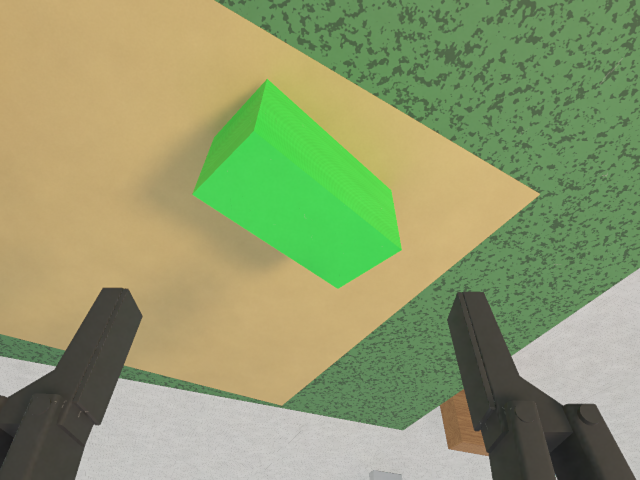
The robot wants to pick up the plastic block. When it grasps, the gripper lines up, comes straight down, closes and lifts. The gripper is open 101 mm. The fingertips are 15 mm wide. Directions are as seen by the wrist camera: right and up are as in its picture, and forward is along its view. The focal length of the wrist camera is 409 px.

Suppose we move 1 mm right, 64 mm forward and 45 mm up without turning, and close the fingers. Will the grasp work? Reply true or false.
true

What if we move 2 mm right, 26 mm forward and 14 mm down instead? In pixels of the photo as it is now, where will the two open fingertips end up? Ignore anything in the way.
(172, 329) and (435, 332)
